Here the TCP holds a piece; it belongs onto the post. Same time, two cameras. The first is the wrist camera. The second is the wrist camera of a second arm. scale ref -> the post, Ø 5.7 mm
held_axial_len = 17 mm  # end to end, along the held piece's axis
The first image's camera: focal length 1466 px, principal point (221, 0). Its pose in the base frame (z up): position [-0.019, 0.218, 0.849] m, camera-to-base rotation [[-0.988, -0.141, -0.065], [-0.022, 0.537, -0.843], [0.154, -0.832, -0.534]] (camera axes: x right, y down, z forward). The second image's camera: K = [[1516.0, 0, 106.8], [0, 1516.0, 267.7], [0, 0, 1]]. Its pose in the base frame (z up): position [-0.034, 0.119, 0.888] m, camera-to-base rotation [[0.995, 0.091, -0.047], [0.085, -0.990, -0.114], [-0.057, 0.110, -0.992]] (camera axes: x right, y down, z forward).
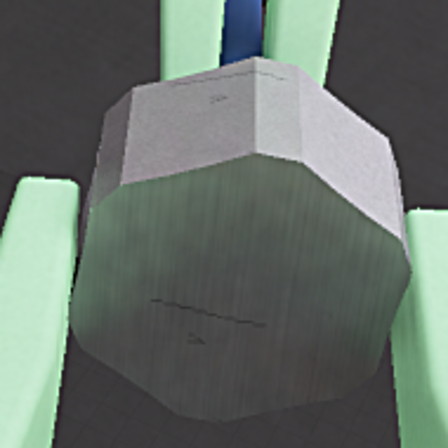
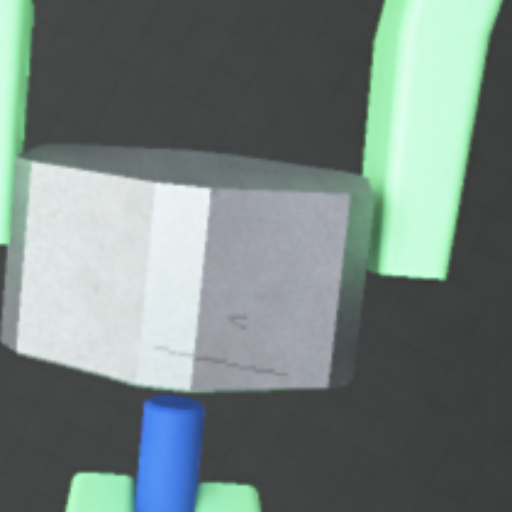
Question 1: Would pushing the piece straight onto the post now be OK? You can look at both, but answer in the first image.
Yes. It's lined up and straight, so push it straight on.
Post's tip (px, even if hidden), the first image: (239, 161)
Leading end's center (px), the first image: (238, 190)
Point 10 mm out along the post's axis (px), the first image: (238, 217)
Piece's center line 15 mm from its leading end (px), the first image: (237, 281)
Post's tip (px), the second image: (175, 402)
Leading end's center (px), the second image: (180, 348)
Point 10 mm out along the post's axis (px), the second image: (184, 298)
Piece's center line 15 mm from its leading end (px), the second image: (195, 189)
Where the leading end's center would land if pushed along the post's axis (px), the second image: (175, 402)
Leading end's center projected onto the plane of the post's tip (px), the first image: (239, 161)

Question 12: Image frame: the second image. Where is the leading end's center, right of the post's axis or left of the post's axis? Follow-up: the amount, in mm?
0 mm
